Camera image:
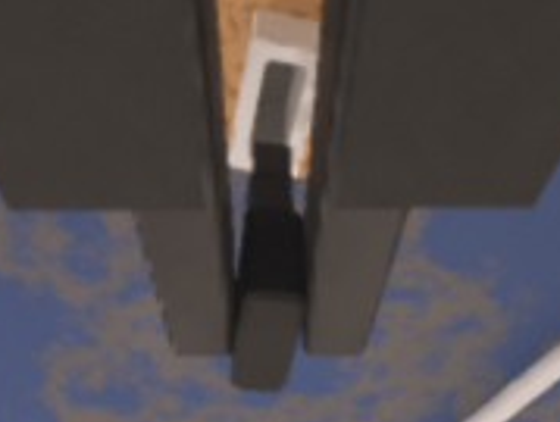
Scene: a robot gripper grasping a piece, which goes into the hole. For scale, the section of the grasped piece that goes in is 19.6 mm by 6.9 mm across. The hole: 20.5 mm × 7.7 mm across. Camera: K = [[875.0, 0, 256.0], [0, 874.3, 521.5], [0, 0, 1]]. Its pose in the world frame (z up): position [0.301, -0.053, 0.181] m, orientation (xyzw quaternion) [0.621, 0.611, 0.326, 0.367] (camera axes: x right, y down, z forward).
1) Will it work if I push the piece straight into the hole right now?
No. Swing the piece's back end 2° left, pivoting on its tip. Roll it 3° clockwise, as seen from its back end. Move the piece 1.1 mm right and 6.7 mm to the near side. Then push it straight in.

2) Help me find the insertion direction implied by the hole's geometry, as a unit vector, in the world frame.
[0.00, 0.00, -1.00]

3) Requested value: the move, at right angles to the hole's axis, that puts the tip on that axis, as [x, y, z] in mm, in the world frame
[-6.6, 1.6, 0.0]

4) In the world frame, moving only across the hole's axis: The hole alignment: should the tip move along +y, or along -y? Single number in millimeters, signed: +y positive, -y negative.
1.6

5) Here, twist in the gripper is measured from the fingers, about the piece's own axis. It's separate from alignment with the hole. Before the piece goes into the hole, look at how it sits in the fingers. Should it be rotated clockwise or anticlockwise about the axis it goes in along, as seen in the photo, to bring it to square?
It should be rotated anticlockwise.

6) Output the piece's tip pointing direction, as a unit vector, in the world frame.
[-0.01, -0.04, -1.00]

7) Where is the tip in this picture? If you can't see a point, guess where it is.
(265, 184)

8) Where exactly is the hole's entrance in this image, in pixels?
(275, 114)

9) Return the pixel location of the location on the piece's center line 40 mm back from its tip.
(266, 346)

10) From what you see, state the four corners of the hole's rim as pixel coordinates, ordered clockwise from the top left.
(266, 58), (308, 67), (284, 164), (245, 157)

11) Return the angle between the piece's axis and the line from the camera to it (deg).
38°

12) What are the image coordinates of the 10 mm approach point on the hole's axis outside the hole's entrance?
(273, 148)

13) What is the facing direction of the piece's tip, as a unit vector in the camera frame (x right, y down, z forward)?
[0.00, -0.86, 0.51]

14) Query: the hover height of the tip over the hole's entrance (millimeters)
11.3 mm

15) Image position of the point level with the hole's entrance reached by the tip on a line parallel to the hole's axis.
(268, 146)
